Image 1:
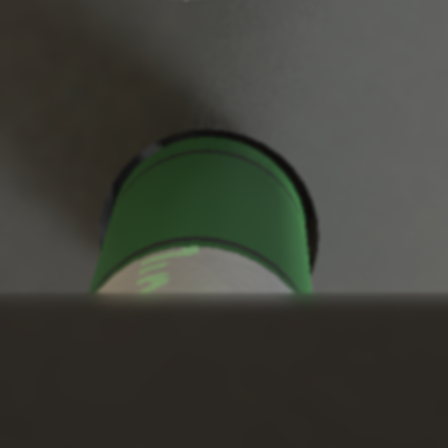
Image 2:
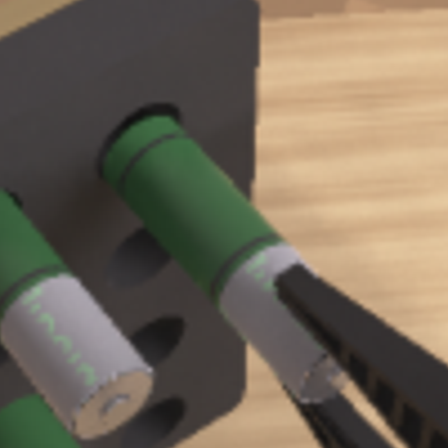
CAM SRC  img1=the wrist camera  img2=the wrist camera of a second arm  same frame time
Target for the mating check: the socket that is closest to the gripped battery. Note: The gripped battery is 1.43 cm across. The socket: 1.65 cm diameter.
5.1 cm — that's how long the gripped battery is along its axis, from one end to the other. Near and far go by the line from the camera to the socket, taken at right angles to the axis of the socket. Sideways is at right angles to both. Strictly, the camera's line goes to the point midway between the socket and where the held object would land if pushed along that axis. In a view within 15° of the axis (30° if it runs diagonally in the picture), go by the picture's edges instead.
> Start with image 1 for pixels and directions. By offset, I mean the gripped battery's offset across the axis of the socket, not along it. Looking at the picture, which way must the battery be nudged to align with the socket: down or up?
Down

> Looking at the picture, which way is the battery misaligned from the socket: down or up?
Up
